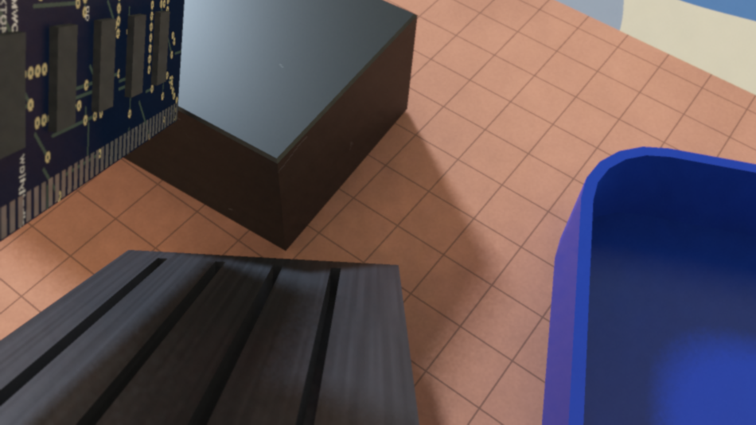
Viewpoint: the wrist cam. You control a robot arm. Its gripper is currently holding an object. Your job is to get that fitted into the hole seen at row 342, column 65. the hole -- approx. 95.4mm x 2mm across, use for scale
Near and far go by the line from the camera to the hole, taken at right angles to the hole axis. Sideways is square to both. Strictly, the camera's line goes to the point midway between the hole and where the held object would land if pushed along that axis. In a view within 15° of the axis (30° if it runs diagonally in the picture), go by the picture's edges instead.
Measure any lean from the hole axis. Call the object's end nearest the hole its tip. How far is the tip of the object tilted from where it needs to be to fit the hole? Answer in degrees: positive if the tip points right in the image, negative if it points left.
-2°
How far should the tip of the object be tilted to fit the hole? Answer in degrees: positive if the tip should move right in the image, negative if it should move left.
+2°
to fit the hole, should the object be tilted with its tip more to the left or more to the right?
right
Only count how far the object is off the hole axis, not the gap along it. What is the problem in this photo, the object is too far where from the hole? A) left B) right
B
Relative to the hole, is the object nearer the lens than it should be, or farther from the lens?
Farther
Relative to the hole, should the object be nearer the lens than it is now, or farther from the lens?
Nearer
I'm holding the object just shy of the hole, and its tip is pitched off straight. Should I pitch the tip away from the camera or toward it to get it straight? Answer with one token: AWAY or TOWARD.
TOWARD
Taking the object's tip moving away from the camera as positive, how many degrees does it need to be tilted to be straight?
-8°
